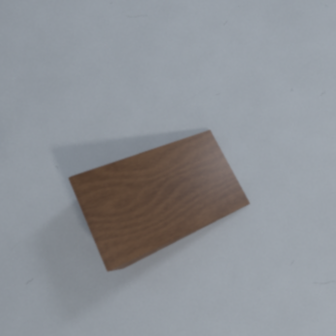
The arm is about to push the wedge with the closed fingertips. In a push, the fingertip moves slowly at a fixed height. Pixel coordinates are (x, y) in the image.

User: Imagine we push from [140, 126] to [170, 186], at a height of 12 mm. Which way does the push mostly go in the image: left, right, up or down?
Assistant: down

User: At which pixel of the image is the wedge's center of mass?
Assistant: [148, 202]

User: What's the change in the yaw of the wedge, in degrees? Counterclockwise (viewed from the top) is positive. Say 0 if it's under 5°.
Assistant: -27
